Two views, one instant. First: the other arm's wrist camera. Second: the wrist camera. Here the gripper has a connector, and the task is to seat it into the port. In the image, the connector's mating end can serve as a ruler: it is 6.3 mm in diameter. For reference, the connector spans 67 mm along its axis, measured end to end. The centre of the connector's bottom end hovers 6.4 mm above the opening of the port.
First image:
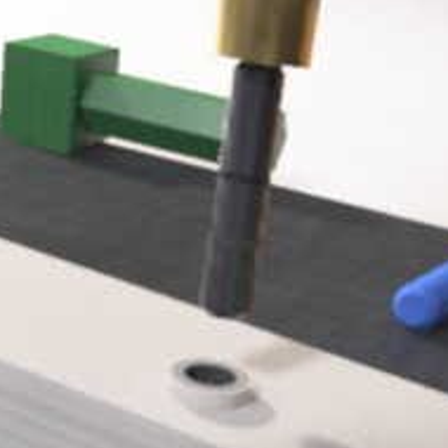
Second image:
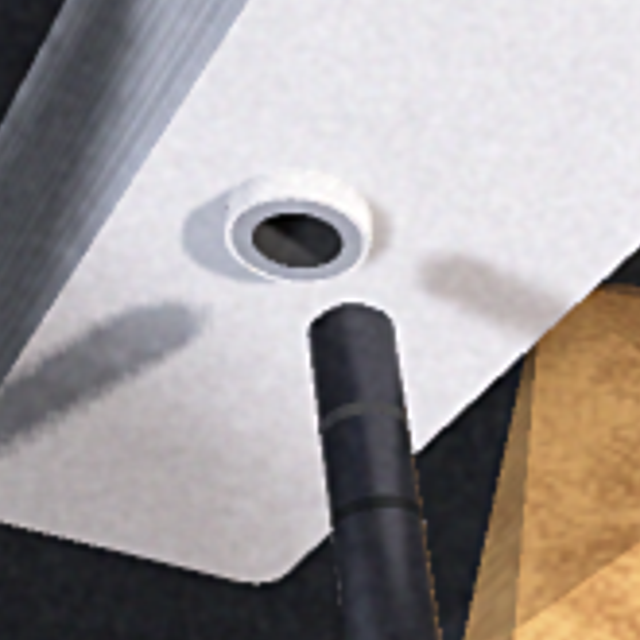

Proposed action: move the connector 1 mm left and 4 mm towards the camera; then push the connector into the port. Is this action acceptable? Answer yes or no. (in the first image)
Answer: No. Tilt the connector's tail end 8 deg towards the camera, pivoting on its tip. Then make that move, and guide it straight in.
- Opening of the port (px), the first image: (210, 375)
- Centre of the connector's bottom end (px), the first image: (224, 315)
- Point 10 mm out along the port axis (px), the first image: (221, 298)
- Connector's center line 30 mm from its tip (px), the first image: (260, 62)
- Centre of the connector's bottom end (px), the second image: (349, 320)
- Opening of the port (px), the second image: (297, 240)
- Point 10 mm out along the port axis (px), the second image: (291, 355)
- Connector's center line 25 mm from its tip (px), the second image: (391, 628)
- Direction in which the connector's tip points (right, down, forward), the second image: [-0.16, -0.91, 0.39]
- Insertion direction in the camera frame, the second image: [-0.02, -0.92, 0.40]
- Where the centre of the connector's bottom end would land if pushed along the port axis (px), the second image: (352, 247)
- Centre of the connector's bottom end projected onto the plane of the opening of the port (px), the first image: (216, 363)
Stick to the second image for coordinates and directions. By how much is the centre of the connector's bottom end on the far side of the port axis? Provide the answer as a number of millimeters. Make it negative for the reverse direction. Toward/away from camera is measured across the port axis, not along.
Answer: 0
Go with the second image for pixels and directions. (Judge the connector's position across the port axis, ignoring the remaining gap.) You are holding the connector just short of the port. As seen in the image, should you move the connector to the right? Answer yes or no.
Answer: No
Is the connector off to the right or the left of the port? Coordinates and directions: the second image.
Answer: It's off to the right.
